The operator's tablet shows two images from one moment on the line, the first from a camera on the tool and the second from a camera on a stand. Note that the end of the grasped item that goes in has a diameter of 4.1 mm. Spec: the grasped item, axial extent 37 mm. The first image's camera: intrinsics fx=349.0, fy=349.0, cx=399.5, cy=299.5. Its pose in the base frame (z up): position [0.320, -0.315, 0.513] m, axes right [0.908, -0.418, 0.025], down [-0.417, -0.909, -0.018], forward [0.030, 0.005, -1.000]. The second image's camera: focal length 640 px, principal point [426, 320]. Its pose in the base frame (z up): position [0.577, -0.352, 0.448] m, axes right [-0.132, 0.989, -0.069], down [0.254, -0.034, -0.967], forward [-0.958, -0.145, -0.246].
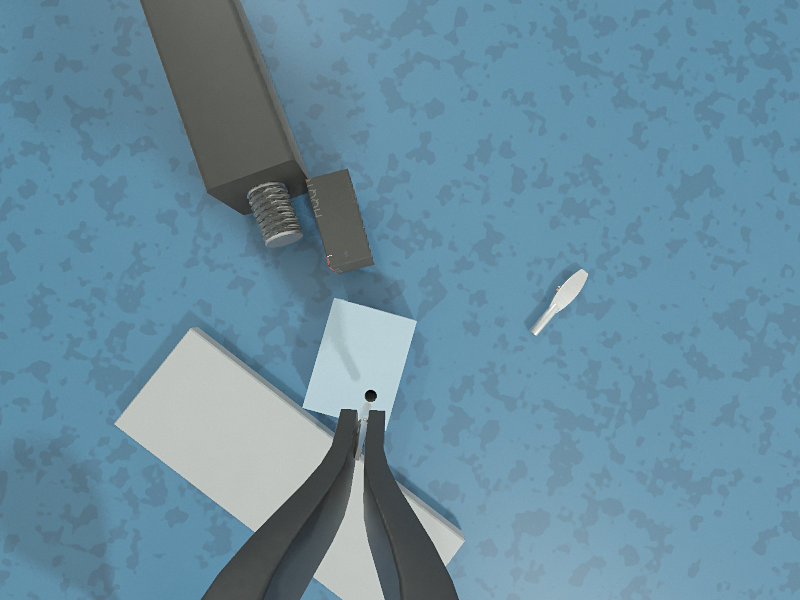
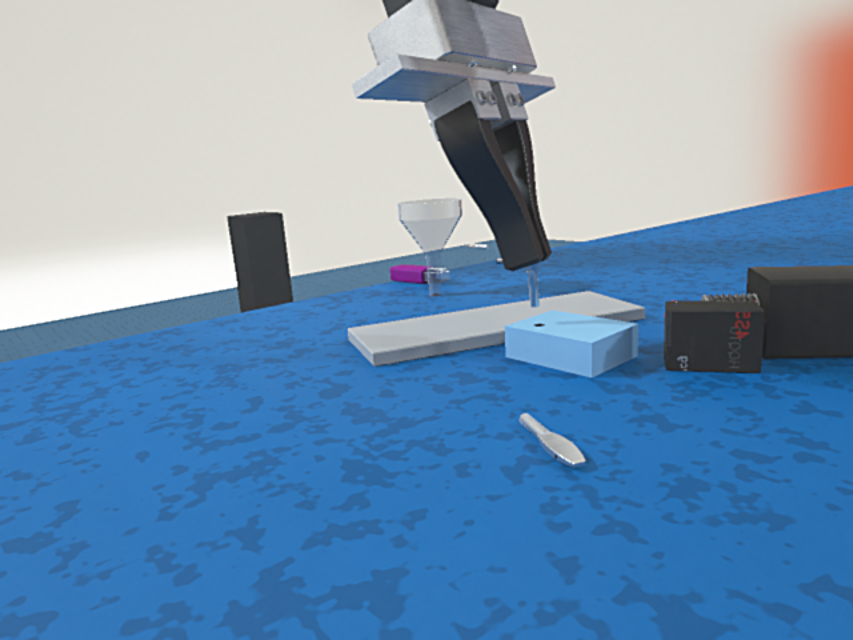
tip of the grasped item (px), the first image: [366, 407]
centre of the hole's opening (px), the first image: [370, 395]
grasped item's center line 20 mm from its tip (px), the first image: [362, 428]
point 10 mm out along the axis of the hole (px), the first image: [369, 402]
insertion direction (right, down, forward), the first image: [-0.03, 0.02, 1.00]
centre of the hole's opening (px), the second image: [539, 325]
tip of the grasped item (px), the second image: [535, 306]
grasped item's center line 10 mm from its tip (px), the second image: [533, 284]
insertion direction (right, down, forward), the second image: [0.07, 0.97, 0.25]
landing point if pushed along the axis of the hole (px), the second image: [535, 324]
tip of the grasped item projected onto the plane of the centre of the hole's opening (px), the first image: [367, 401]
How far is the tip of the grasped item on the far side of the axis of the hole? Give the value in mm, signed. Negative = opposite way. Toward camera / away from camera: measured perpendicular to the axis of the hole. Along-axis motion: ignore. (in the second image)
2
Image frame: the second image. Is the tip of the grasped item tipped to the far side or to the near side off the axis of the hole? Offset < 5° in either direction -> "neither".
neither
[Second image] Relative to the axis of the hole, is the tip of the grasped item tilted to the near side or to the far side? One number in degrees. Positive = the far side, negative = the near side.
-1
